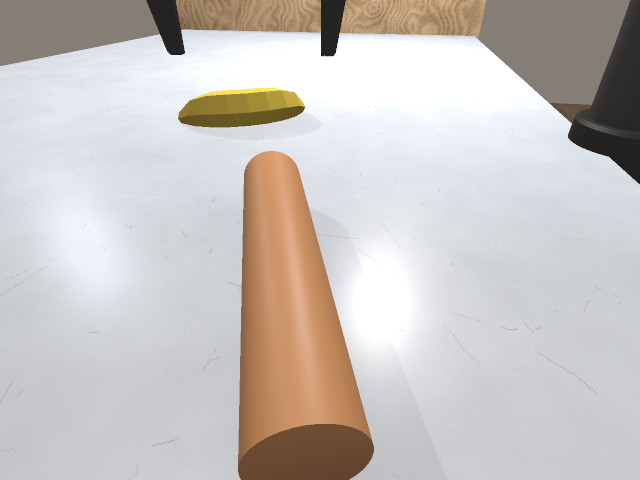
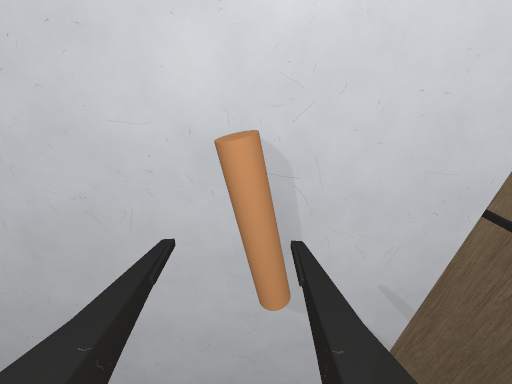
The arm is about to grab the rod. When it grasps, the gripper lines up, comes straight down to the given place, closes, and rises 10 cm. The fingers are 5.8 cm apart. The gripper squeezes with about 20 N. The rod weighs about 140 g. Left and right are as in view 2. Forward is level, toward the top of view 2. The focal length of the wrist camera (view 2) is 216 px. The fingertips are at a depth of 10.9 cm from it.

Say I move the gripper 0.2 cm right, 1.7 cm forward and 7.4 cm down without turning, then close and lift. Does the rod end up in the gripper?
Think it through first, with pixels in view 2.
Open fingertips: (206, 165) and (280, 166)
Their height above the table: 1.7 cm
Way in: clear.
The fingers overlap it by 1.7 cm from their tips.
Width at the pads: 3.5 cm
Once gripped, the pads press on it about 10° from head-on.
Weight: about 140 g
Center of mass: (258, 230), 6.1 cm horizontally from the middle of where it's gripped
The pads can hold that.
Answer: Yes

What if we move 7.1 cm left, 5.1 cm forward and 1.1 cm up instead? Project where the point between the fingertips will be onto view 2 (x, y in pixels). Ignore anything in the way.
(28, 145)

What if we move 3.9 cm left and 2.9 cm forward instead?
(142, 190)

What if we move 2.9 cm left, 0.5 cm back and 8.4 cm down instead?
(209, 186)
